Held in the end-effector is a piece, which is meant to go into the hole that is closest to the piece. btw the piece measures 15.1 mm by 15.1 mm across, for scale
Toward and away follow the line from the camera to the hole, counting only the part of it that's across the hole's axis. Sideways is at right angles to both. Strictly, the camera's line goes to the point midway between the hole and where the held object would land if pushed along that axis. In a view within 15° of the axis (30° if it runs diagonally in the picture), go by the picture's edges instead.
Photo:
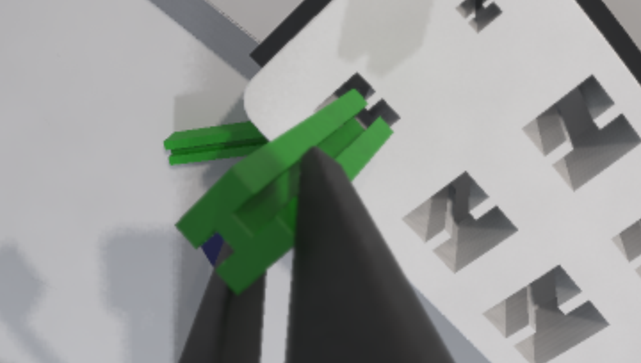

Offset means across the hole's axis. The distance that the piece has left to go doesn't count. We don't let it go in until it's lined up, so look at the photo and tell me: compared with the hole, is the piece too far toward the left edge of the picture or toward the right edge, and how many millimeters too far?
Toward the right edge, 1.1 mm

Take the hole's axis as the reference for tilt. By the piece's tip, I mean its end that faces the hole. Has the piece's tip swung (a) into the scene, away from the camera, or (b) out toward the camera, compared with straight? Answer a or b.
a

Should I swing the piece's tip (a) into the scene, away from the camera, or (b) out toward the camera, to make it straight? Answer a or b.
b

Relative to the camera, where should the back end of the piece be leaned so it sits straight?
Away from the camera

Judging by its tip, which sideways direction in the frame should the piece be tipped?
Left

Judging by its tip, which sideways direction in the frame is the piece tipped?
Right

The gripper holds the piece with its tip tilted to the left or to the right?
The tip is tilted to the right.
